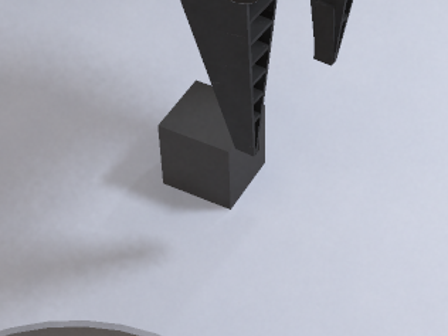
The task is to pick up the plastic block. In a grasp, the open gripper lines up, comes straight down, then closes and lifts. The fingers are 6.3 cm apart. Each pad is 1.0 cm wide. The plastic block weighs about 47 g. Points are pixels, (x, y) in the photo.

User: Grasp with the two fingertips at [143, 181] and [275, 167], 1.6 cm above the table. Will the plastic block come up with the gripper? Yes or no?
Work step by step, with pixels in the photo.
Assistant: Way in: clear.
The fingers overlap it by 2.3 cm from their tips.
They meet a corner or a slope.
That's too steep for friction to hold.
Answer: No
